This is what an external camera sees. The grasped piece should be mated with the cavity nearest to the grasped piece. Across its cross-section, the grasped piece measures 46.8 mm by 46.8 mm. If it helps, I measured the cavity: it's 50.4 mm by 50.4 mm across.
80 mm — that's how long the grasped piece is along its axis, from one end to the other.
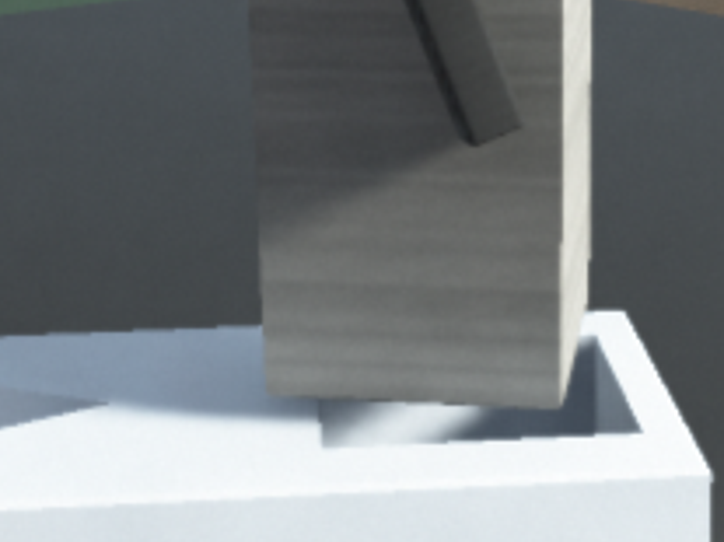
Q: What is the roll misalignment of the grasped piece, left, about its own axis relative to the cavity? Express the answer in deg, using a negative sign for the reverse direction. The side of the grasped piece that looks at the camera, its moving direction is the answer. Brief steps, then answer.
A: Across its tip, its midline runs from (302, 342) to (570, 354)
Matched to the cavity, that would run from (299, 355) to (569, 342)
So it's rolled about 13° left
Answer: 13

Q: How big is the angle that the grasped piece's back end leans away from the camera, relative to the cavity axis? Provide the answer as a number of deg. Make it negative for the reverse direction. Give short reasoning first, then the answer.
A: If it were straight, the grasped piece would be seen about 72° from end-on
It's seen about 68° from end-on
Its back end leans 72 - 68 = 4° closer to the camera, so its tip points farther from the camera
Answer: -4

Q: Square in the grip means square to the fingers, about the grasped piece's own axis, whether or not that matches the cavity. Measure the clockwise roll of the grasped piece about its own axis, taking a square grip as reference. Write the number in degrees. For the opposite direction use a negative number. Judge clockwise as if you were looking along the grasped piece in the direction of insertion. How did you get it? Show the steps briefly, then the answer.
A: Across its tip, its midline runs from (302, 342) to (570, 354)
Square in the fingers, that would run from (301, 361) to (566, 336)
So it's rolled about 20° clockwise
Answer: 20

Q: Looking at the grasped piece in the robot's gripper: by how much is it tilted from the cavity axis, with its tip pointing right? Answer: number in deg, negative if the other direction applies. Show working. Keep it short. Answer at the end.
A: Tip at (435, 348)
30 mm back along its center line: (432, 177)
If it were straight, that would be at (432, 174)
The difference has a component of 0.5 px right
At about 6.16 px/mm, that's 0.5 / 6.16 = 0.1 mm
Its back end leans asin(0.1 / 30) = 0° that way
Answer: 0

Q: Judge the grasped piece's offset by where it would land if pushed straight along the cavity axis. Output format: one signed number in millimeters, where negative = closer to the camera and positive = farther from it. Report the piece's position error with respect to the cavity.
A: 3.1

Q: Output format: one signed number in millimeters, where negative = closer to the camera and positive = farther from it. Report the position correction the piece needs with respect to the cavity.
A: -3.1
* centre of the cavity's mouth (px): (468, 387)
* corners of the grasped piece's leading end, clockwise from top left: (329, 295), (582, 305), (556, 410), (272, 396)
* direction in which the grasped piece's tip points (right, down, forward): [0.00, 0.94, 0.34]
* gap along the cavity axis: 5.8 mm
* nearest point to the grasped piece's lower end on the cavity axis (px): (468, 354)
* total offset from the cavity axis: 6.3 mm
